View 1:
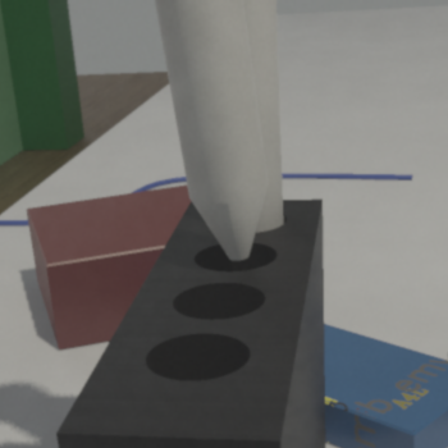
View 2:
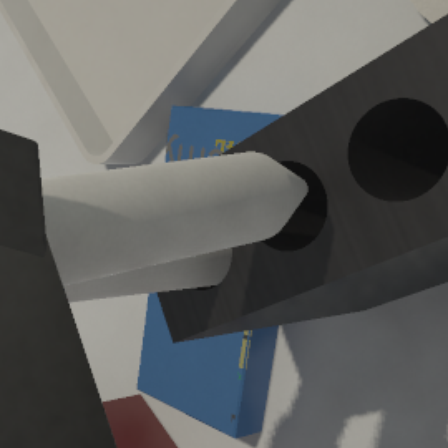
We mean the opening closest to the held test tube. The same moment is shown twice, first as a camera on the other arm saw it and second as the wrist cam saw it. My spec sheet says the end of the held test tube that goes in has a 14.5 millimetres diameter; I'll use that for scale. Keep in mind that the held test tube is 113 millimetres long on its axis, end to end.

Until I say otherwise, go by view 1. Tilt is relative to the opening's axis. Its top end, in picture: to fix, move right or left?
right

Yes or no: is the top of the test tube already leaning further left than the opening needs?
yes

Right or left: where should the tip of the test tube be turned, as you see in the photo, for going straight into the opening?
left

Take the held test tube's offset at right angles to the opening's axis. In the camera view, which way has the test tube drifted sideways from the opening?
To the right

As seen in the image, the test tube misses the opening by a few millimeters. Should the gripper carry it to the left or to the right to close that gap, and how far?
To the left, 0.7 mm

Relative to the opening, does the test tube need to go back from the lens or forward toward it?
Back from the lens, 4.6 mm.
